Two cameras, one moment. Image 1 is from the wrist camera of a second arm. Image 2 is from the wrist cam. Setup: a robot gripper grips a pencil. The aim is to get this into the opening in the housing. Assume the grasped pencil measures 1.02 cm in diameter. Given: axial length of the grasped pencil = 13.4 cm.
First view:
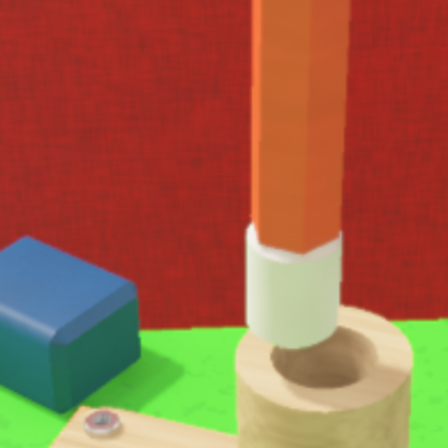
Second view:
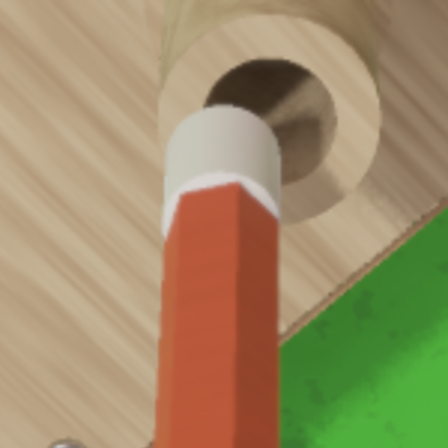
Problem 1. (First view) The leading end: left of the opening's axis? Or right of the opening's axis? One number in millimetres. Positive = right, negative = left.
-4
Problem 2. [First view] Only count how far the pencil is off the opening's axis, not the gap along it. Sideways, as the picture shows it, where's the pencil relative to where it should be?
Too far left
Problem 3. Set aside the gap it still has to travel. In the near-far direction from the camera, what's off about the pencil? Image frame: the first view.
It's too near the camera.
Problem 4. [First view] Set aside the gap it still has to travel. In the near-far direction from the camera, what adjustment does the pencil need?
Move it farther from the camera.
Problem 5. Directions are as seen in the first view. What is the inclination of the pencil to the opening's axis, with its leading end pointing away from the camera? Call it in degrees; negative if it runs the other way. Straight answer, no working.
3.2
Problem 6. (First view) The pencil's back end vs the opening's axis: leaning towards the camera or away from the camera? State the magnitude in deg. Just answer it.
towards, 3.2°
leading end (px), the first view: (292, 325)
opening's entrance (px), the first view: (324, 355)
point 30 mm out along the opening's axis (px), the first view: (326, 127)
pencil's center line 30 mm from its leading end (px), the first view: (298, 95)
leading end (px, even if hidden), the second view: (223, 153)
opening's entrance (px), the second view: (268, 123)
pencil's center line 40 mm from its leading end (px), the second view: (216, 406)
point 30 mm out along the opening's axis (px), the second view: (269, 282)
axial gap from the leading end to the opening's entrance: 6 mm
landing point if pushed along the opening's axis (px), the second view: (223, 124)
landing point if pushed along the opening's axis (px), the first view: (292, 366)
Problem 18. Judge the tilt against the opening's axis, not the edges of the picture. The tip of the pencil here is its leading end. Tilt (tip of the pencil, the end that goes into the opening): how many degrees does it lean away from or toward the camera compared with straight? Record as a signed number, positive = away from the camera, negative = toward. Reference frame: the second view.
-3.5°
